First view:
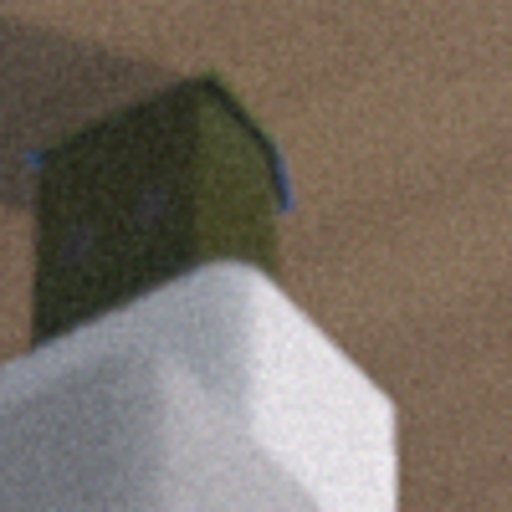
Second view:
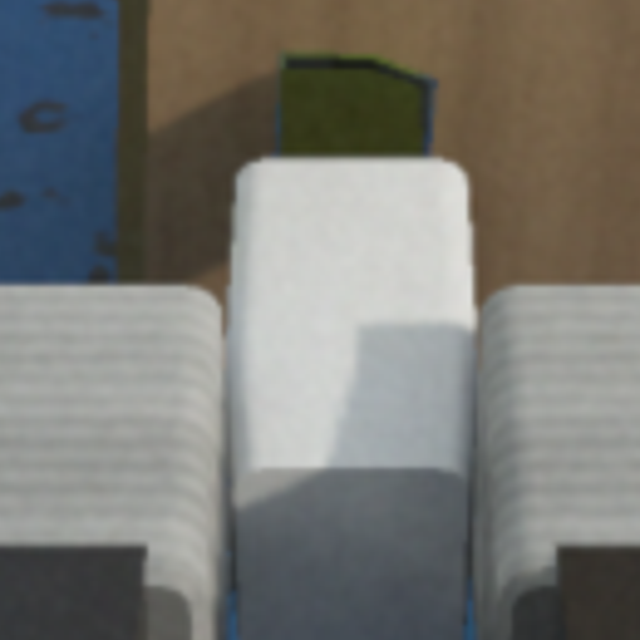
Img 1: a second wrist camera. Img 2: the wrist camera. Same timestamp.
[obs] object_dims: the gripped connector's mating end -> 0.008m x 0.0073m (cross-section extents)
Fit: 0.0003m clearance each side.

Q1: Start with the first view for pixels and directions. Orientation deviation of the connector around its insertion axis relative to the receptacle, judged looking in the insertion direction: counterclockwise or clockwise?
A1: counterclockwise

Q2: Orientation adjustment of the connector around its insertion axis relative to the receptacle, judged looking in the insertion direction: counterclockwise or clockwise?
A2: clockwise

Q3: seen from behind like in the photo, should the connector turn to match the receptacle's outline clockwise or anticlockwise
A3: clockwise
